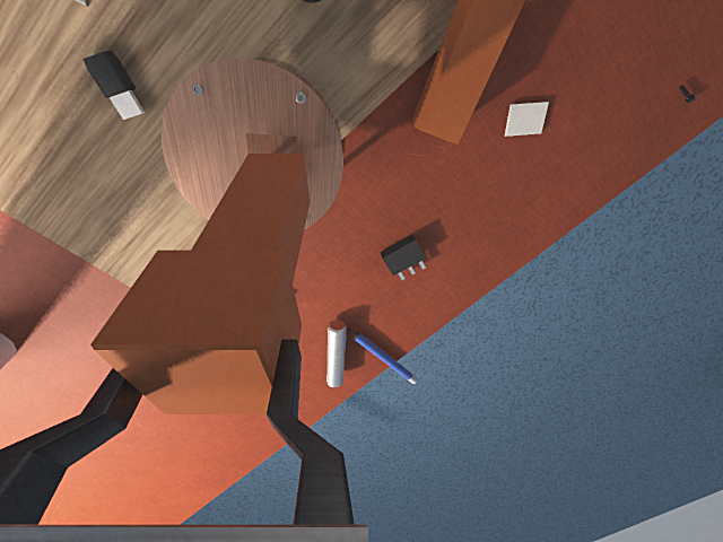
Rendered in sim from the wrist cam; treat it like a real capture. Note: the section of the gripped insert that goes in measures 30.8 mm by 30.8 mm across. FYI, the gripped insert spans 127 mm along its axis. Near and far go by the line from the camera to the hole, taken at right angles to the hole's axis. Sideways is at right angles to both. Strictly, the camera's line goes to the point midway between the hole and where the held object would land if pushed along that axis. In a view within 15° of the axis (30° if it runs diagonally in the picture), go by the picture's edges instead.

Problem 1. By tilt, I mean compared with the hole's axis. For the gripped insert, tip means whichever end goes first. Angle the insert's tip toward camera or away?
away
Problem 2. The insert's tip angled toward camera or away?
toward
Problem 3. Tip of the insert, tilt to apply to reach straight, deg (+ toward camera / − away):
-14°
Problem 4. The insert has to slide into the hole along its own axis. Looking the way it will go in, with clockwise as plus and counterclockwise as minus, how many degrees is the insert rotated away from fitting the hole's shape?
-5°
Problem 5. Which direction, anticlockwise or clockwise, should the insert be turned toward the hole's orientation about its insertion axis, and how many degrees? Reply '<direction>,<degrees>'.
clockwise,5
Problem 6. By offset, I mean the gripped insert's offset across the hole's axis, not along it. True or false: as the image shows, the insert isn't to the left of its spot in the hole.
True
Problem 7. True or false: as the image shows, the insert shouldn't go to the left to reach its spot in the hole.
False
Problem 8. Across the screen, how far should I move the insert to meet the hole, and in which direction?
8.2 mm to the left
